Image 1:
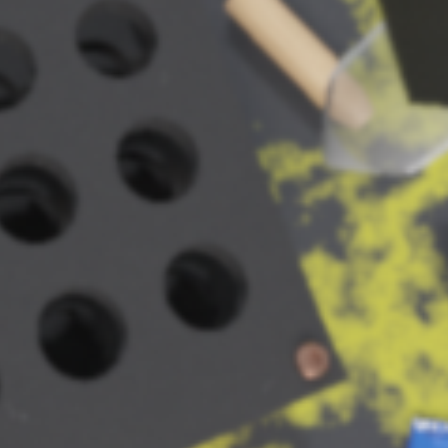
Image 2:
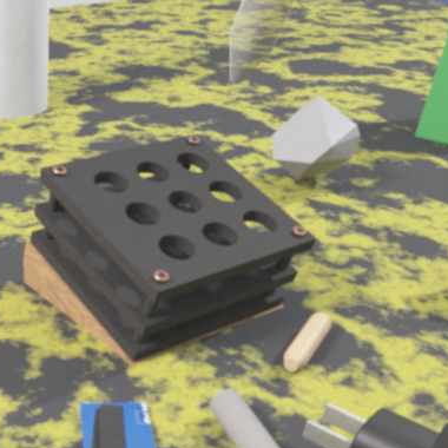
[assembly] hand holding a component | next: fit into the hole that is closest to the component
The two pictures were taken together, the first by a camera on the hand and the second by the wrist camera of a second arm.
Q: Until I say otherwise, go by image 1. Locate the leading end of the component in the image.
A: (335, 153)

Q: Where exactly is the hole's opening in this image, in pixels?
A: (206, 287)

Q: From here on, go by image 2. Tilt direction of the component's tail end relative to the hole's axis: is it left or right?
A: right

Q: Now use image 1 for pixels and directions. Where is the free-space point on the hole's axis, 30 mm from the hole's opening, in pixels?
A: (268, 240)

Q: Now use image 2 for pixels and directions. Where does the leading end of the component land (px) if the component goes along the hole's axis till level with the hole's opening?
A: (178, 240)

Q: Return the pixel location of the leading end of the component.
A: (235, 81)

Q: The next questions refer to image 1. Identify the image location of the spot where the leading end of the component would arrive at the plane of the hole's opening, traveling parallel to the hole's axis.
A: (184, 276)

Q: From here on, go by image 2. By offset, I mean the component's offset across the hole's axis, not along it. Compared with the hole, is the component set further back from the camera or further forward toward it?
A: Further back

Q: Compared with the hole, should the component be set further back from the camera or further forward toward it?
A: Further forward

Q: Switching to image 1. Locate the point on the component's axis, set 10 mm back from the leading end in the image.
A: (375, 119)

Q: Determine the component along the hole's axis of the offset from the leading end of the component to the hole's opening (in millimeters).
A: 61.7

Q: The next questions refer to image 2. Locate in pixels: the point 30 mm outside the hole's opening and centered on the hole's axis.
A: (202, 177)

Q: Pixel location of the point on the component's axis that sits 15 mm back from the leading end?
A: (255, 32)

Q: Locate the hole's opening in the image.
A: (177, 247)
